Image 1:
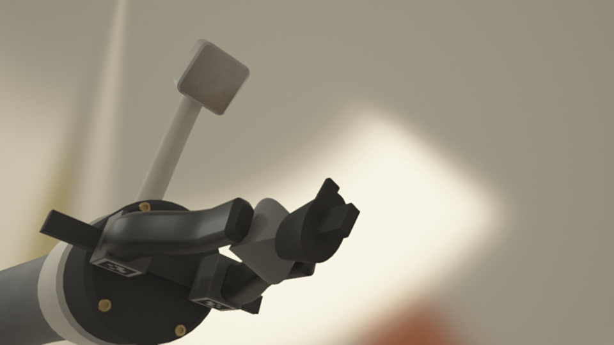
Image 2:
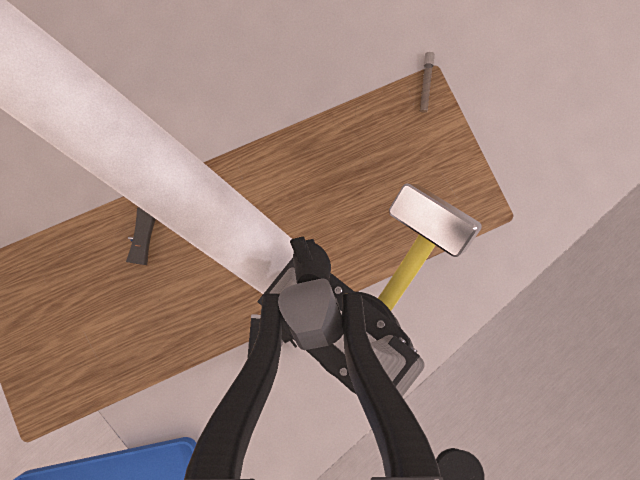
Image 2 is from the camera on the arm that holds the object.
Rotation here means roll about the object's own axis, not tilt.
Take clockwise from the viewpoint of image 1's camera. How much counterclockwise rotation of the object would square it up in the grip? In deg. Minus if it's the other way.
16

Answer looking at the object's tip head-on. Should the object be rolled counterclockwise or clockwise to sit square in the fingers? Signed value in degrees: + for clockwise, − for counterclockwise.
-16
